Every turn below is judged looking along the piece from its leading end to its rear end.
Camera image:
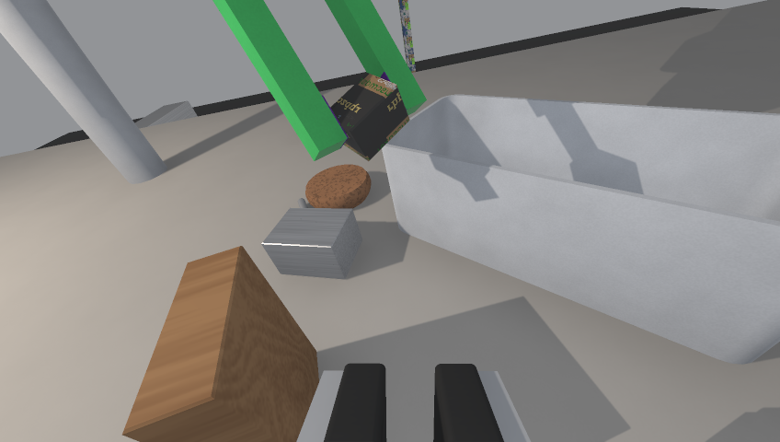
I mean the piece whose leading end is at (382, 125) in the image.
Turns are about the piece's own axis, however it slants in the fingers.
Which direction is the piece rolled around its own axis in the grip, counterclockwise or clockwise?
Counterclockwise
